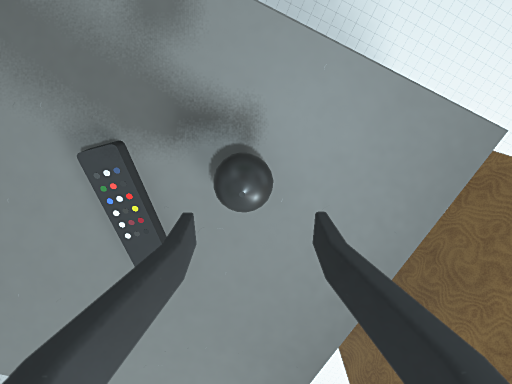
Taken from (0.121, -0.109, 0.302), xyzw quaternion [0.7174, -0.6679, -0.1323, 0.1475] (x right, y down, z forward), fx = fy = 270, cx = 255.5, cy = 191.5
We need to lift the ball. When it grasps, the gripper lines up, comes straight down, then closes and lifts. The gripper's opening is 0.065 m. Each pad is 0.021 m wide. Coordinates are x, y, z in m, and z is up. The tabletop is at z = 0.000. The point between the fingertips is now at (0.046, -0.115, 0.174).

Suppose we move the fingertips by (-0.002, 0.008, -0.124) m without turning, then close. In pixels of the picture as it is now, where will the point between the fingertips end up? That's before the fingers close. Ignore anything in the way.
(245, 164)

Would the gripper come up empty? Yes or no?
Yes

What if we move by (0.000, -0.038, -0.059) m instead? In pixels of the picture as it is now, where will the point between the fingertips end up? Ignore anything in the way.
(304, 191)

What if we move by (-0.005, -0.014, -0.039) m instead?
(273, 207)

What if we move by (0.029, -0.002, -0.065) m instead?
(259, 148)

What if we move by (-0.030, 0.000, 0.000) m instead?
(251, 273)
